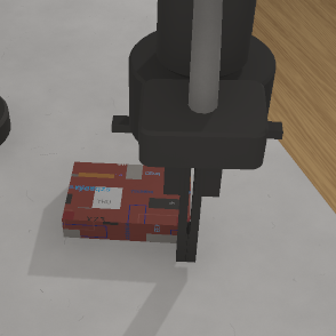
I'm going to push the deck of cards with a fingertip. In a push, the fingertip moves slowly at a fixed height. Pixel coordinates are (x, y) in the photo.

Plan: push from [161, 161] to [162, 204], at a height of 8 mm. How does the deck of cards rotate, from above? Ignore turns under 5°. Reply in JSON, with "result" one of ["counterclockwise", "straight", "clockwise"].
{"result": "clockwise"}
